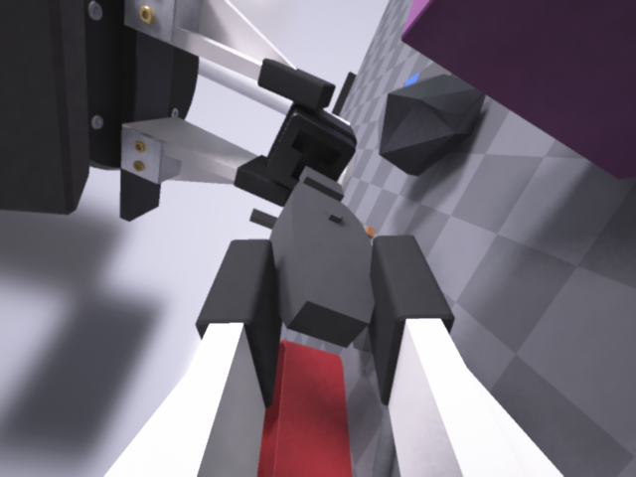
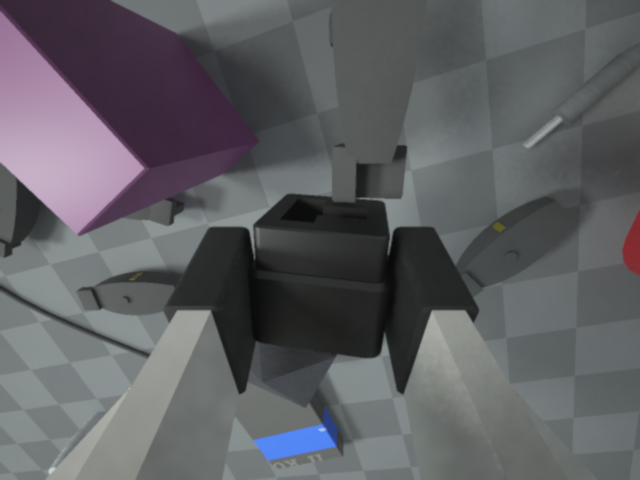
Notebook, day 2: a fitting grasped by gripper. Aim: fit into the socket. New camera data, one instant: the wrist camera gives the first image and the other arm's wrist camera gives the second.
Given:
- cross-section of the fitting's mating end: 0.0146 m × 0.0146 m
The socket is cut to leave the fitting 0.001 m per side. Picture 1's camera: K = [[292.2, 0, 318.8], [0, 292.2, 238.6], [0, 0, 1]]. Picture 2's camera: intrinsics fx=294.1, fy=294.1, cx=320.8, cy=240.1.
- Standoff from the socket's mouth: 2.3 mm

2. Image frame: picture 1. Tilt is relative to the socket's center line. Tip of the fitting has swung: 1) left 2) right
1

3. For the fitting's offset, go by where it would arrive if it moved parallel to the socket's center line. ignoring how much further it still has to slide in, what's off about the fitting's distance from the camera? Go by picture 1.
it's too far

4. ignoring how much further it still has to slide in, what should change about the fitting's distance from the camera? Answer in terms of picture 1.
make it closer
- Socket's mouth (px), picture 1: (309, 162)

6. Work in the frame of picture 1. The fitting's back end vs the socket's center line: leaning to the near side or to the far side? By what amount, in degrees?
Near side, 1°

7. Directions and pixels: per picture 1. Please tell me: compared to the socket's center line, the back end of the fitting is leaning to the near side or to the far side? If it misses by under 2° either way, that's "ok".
ok
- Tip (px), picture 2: (368, 195)
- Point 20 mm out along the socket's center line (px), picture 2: (332, 108)
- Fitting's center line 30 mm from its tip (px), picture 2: (376, 39)

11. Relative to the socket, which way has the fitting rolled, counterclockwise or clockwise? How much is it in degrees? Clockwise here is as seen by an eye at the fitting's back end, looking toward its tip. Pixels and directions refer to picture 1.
0°
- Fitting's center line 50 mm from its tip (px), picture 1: (323, 279)
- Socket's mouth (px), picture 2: (328, 210)
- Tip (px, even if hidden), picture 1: (313, 191)
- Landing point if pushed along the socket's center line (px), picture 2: (366, 205)
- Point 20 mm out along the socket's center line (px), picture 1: (308, 184)
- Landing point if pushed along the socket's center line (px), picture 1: (313, 188)
